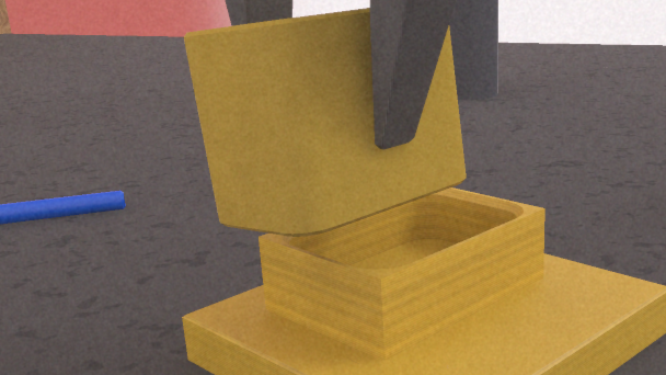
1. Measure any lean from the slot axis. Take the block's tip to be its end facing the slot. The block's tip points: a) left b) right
b
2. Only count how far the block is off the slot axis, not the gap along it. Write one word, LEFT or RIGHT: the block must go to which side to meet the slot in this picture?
RIGHT
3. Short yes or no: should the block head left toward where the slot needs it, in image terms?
No
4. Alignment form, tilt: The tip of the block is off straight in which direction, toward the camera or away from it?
The tip is off straight by 5° toward the camera.
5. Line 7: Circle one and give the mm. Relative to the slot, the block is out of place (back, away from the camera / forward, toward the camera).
Forward, toward the camera, 19.6 mm
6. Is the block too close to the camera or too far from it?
Too close
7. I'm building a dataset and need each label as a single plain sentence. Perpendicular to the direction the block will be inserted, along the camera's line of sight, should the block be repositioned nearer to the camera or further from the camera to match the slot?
It should be repositioned further from the camera.
